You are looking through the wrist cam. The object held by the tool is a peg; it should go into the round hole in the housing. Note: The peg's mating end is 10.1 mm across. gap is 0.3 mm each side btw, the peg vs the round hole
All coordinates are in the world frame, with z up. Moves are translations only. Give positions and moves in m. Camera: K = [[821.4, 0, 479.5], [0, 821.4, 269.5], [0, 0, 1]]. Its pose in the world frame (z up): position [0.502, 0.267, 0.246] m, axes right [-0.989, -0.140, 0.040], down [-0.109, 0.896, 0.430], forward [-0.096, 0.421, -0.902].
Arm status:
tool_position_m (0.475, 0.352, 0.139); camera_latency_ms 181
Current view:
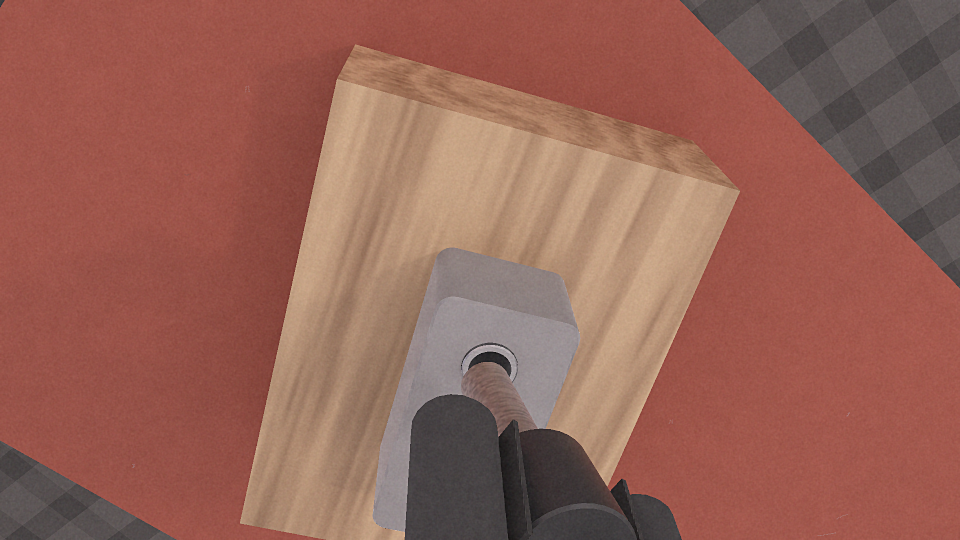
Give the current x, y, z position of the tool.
(0.475, 0.352, 0.139)
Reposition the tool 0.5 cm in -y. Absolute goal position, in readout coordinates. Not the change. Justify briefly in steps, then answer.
Now at (0.475, 0.352, 0.139)
Move by (0.000, -0.005, 0.000)
x: 0.475 + 0.000 = 0.475
y: 0.352 - 0.005 = 0.347
z: 0.139 + 0.000 = 0.139
=> (0.475, 0.347, 0.139)
